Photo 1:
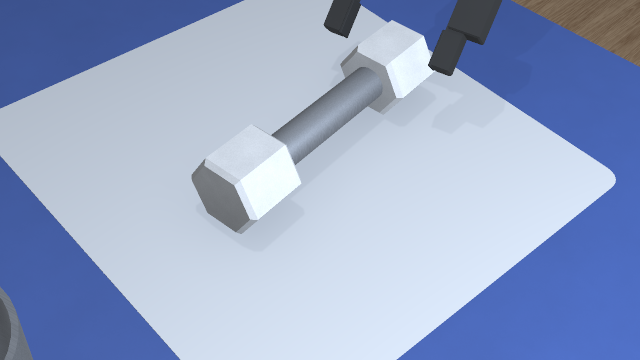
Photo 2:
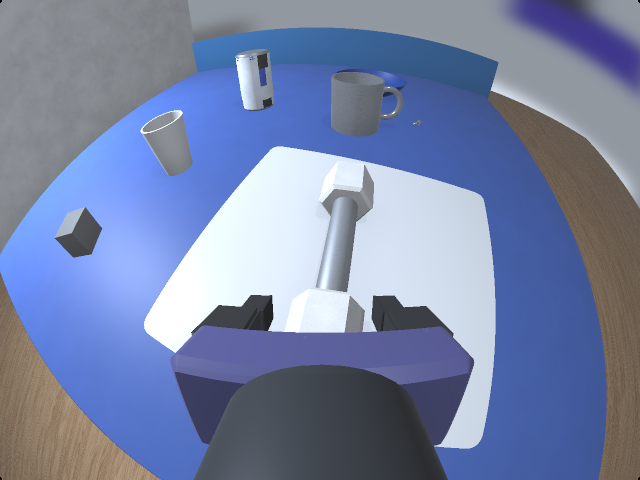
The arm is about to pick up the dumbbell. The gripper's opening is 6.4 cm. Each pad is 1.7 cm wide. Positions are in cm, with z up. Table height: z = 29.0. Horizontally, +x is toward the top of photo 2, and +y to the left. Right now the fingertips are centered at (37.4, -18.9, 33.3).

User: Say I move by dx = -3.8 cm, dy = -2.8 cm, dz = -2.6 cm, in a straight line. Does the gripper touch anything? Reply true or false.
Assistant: true

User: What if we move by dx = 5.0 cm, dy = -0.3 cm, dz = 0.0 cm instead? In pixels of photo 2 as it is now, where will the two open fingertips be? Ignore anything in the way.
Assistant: (283, 244) and (368, 244)

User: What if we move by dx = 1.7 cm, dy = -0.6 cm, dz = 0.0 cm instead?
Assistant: (284, 283) and (378, 283)

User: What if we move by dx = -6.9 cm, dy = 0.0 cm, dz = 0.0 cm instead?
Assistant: (265, 415) and (380, 416)

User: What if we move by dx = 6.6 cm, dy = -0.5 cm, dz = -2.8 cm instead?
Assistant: (291, 249) and (364, 249)

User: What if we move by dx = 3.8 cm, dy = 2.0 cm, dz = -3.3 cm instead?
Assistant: (260, 278) and (336, 279)

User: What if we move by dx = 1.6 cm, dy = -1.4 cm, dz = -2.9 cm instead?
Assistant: (298, 302) and (380, 301)
